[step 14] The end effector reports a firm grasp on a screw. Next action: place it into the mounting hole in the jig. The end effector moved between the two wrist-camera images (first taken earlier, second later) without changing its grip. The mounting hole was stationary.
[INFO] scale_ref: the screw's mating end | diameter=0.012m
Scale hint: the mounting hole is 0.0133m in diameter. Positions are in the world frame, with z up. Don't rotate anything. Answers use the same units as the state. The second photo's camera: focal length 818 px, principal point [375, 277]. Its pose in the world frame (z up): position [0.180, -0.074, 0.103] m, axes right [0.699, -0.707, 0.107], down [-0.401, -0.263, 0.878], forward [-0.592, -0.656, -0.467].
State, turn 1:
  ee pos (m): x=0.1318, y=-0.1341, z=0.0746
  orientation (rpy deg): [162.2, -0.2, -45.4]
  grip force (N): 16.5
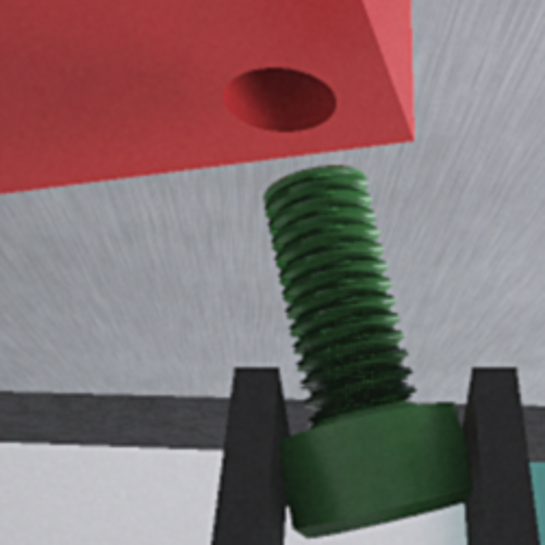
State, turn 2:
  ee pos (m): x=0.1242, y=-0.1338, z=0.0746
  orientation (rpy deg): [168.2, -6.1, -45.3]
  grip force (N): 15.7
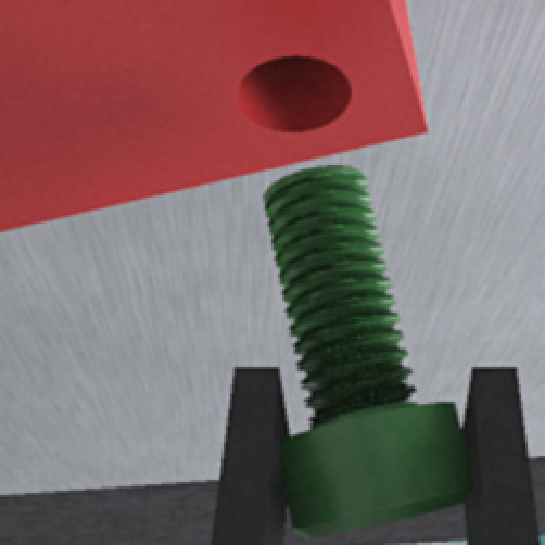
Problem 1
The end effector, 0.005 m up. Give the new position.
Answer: x=0.1242, y=-0.1338, z=0.0796
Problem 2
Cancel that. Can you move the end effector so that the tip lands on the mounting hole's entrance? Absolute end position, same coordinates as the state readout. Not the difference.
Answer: x=0.1234, y=-0.1327, z=0.0618
